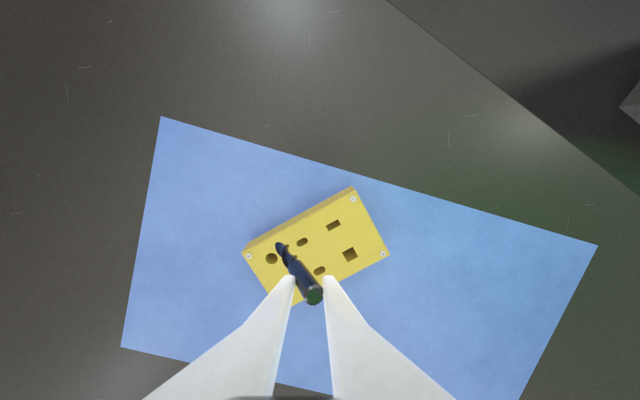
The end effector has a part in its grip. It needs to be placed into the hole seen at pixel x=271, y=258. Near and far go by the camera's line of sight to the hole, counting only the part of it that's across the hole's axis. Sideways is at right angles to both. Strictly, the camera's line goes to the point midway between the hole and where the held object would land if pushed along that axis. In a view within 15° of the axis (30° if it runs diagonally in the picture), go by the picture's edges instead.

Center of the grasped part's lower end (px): (281, 245)
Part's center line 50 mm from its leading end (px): (296, 268)
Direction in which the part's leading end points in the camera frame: [-0.32, -0.12, 0.94]
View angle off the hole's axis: 25 degrees
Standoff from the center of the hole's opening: 26.4 mm
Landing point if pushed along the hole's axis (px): (284, 234)
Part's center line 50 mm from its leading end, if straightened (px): (270, 276)
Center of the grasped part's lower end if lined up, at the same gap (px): (266, 272)

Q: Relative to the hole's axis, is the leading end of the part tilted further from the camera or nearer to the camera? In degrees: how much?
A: Further, 10 degrees

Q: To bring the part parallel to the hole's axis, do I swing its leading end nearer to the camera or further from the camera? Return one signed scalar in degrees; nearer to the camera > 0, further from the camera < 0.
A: +10

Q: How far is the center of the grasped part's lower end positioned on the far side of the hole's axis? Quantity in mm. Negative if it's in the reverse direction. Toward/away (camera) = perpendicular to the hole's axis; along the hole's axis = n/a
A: -25.1

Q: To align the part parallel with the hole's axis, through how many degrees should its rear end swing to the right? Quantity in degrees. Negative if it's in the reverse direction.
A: -15

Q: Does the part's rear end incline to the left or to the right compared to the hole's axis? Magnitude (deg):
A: Right, 15 degrees
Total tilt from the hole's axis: 18 degrees
